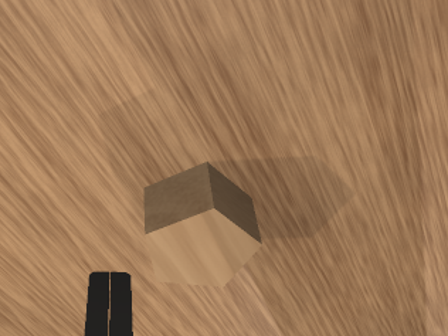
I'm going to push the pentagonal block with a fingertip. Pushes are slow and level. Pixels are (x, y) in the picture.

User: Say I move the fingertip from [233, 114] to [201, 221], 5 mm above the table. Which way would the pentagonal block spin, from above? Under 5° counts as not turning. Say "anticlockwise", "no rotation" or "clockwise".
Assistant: no rotation
